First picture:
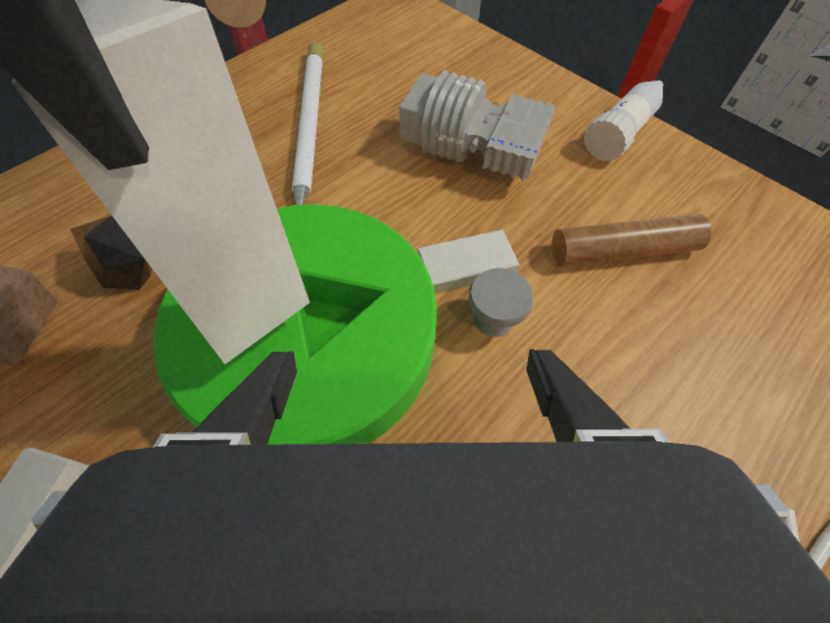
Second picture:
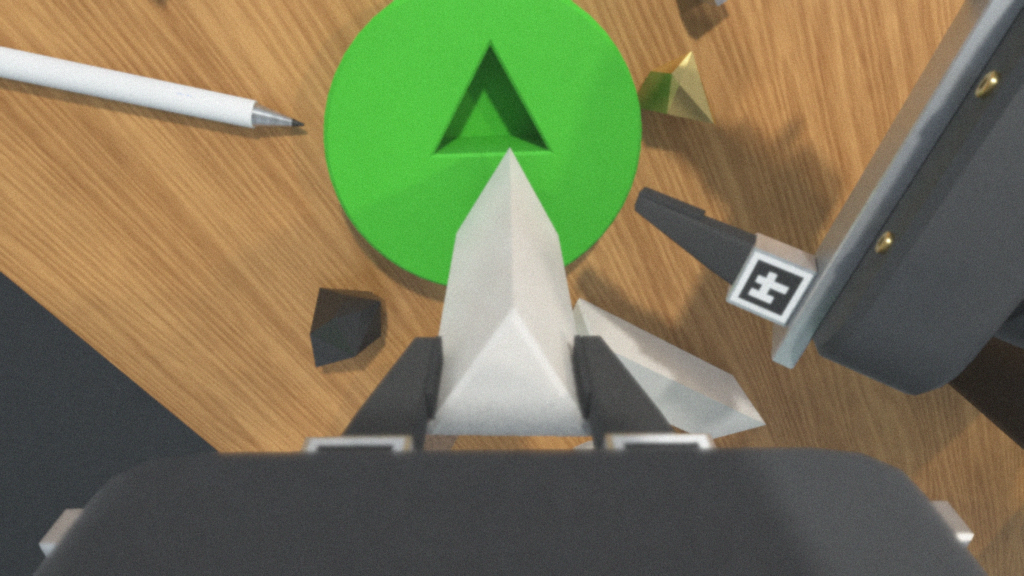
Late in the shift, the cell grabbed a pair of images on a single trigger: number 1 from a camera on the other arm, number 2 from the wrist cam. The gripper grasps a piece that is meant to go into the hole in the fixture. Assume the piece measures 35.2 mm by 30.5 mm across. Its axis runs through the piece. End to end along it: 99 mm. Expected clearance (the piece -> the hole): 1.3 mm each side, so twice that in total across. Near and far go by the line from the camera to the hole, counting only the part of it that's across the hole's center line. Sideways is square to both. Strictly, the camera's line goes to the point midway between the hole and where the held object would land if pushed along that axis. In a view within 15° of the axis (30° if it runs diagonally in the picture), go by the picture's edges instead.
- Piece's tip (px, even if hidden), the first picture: [253, 316]
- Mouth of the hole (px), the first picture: [328, 304]
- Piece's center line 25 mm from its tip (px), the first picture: [229, 272]
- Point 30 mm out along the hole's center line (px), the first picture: [314, 258]
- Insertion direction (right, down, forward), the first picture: [0.00, 0.49, 0.87]
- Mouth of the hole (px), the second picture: [491, 119]
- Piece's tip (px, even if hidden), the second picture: [508, 205]
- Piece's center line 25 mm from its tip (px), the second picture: [508, 236]
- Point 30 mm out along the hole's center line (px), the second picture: [498, 145]
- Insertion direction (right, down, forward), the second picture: [-0.10, -0.50, 0.86]
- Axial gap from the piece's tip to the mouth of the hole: 10.9 mm
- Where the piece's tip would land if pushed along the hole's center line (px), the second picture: [505, 193]
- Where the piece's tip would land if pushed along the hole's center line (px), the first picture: [262, 330]

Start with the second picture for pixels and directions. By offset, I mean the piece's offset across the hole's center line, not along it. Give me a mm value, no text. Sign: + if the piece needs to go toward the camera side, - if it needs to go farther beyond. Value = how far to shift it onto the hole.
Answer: 26.6

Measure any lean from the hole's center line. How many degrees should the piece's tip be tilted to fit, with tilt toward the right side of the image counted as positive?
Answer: -5°

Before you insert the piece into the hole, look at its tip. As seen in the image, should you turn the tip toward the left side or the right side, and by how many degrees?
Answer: The left side, 5 degrees

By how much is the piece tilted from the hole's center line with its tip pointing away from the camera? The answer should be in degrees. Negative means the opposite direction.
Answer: 1

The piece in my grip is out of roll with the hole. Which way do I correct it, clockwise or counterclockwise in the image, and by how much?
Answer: Counterclockwise, by 2°.
